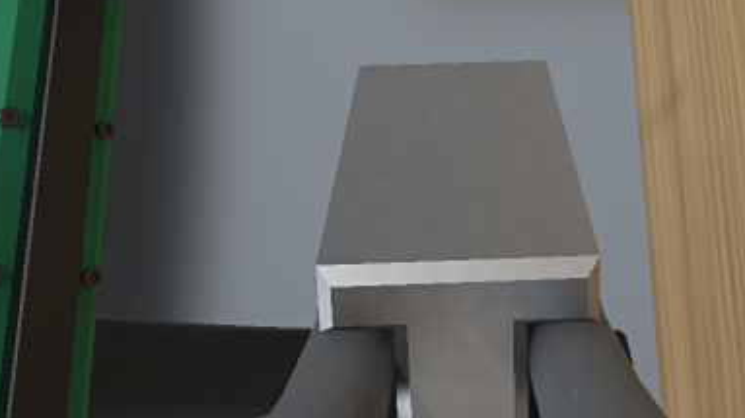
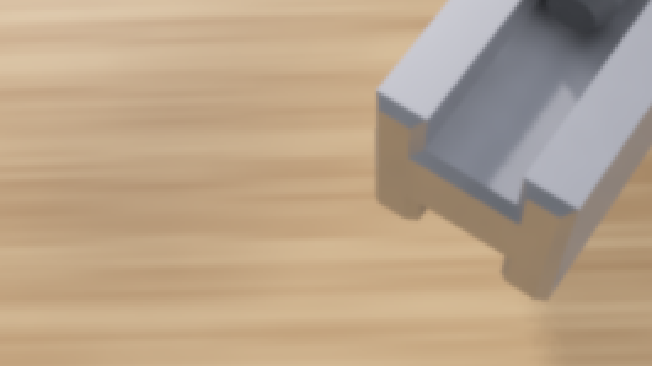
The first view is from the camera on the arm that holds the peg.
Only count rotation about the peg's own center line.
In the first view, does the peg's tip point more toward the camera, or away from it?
away
